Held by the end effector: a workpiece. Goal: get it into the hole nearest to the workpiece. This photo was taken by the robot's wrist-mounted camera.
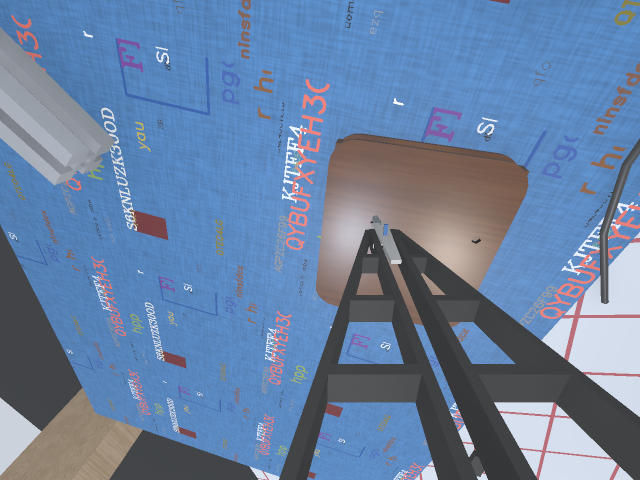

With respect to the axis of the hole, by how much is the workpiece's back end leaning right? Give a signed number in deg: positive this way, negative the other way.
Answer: 12
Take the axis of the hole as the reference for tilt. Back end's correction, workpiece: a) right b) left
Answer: b
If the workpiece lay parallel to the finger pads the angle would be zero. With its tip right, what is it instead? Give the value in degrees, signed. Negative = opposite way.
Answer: 0
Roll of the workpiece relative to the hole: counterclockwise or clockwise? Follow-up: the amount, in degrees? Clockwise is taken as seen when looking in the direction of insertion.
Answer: Hard to tell from this view: somewhere between 18 deg clockwise and 18 deg counterclockwise. A closer look or another angle would help.
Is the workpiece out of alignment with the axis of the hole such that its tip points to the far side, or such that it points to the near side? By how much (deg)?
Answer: Far side, 8 deg
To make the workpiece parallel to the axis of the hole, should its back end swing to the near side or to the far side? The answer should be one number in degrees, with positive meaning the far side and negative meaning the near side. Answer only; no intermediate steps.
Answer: 8
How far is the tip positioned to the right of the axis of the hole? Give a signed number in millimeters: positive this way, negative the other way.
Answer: 0
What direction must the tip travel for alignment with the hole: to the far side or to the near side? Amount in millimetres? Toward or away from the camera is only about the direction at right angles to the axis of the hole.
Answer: Far side, 3 mm
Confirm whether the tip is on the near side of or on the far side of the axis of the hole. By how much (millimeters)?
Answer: Near side, 3 mm
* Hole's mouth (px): (374, 221)
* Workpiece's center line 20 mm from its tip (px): (382, 233)
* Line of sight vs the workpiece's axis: 23 deg
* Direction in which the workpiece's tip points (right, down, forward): [0.00, -0.42, 0.91]
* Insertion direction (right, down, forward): [0.22, -0.52, 0.82]
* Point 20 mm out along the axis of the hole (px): (371, 241)
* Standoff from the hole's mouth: 2 mm
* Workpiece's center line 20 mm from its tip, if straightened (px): (372, 238)
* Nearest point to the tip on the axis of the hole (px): (374, 223)
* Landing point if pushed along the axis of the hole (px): (375, 216)
